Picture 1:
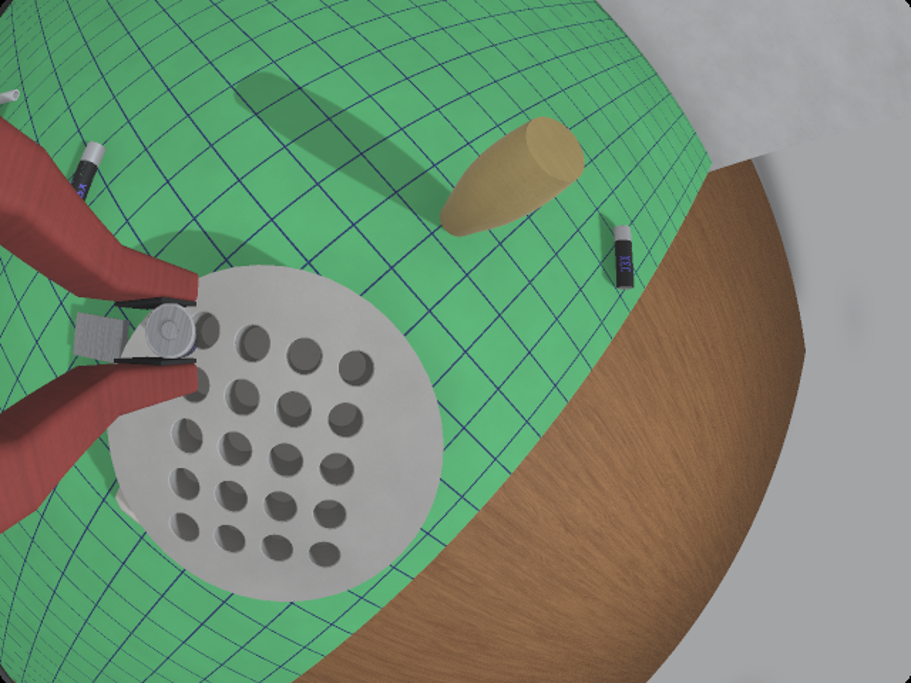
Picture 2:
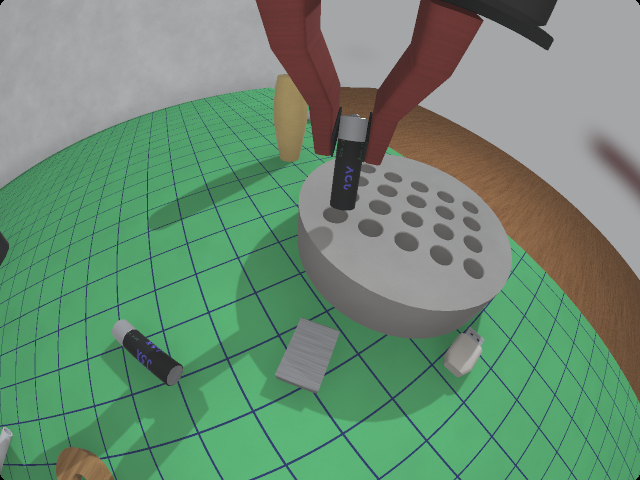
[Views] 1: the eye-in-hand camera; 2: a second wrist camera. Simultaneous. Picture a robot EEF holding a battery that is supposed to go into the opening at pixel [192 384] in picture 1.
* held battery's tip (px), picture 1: (181, 338)
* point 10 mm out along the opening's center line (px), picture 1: (184, 387)
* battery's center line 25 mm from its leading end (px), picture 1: (176, 335)
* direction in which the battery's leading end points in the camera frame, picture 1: [-0.65, 0.03, 0.76]
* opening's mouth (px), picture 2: (370, 227)
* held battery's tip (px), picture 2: (342, 206)
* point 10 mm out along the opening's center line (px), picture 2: (374, 214)
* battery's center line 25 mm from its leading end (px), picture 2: (348, 162)
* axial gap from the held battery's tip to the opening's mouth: 0.011 m
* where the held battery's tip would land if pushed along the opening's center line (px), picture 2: (339, 221)
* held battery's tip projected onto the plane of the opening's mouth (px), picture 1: (191, 338)

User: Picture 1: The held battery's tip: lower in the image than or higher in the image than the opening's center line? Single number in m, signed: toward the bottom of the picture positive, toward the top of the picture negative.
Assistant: -0.019

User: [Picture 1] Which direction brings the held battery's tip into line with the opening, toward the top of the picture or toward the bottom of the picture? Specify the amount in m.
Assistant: down, 0.019 m

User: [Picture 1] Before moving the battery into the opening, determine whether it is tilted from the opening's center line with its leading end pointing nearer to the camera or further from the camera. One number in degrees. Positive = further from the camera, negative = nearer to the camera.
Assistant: 17

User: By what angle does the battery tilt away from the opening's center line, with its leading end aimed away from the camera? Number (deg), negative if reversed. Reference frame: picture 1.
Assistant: 17
